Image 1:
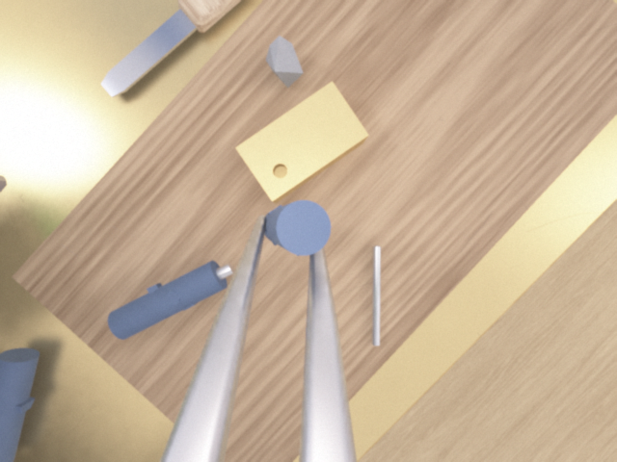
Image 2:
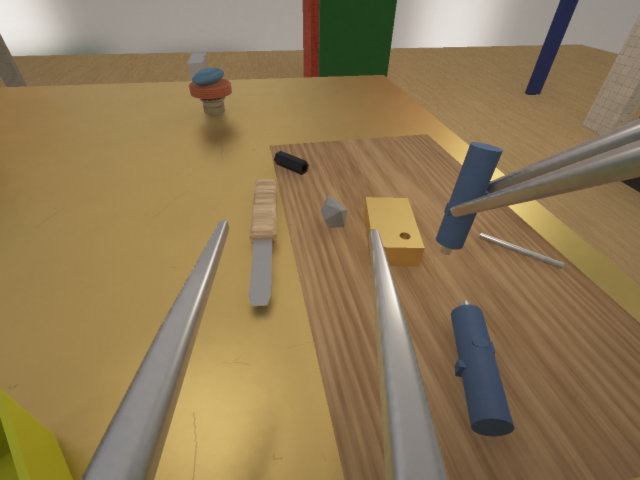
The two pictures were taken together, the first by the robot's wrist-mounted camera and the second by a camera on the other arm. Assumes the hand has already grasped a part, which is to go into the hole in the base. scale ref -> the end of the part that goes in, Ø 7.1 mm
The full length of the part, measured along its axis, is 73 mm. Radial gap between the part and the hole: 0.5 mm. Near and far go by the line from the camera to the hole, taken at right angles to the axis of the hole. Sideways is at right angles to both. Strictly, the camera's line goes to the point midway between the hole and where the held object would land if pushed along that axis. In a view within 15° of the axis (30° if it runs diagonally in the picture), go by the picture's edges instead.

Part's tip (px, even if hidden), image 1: (277, 225)
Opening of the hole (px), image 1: (280, 170)
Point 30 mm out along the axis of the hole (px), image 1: (274, 159)
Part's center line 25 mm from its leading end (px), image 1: (283, 226)
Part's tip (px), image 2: (445, 252)
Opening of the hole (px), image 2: (405, 235)
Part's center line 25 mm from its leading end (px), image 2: (457, 220)
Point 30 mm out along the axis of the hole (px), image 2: (412, 201)
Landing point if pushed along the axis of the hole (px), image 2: (444, 253)
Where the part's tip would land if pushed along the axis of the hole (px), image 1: (277, 225)
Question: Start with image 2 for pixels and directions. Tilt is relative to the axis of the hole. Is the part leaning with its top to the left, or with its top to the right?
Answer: Top to the right
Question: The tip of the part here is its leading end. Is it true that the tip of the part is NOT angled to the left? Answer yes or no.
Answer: no
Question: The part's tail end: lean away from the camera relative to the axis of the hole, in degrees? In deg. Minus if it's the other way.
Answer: 12
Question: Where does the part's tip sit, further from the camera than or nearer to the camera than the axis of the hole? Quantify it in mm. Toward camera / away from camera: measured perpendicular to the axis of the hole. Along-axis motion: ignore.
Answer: 8.0 mm nearer
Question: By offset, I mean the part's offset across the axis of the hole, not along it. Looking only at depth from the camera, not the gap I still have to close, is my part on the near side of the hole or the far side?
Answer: It's on the near side.
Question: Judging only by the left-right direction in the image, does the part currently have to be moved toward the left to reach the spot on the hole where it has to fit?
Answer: Yes
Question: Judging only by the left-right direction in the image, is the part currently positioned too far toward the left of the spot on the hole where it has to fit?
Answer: No
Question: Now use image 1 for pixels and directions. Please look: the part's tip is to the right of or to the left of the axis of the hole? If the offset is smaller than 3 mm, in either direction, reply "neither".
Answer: neither
